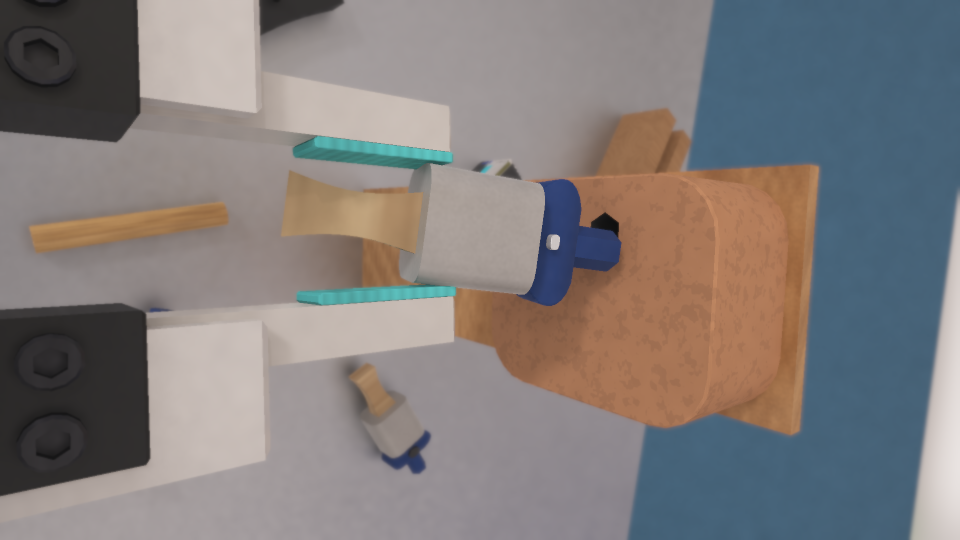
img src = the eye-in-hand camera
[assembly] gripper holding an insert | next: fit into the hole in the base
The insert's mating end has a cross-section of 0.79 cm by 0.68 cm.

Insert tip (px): (610,251)
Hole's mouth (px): (604,232)
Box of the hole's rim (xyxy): [590, 213, 619, 252]
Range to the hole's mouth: 11.5 cm
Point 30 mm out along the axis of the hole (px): (486,230)
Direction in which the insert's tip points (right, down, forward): [0.93, 0.12, 0.35]
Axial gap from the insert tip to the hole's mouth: 1.9 mm
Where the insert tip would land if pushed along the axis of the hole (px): (616,251)
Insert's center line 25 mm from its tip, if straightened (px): (513,252)
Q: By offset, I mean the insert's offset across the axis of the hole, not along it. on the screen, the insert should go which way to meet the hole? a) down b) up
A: b
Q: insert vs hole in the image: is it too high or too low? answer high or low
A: low
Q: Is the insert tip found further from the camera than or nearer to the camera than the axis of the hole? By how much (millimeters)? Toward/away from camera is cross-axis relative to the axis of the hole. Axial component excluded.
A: 3.2 mm nearer
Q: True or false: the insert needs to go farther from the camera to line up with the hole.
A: True
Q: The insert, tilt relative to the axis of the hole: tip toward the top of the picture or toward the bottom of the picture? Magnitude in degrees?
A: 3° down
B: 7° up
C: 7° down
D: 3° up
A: C
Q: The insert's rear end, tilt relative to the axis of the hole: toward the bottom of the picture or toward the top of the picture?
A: Up
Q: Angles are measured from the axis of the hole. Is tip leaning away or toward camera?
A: toward
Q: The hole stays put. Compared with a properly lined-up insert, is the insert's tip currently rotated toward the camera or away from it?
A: The tip is rotated 19° toward the camera.
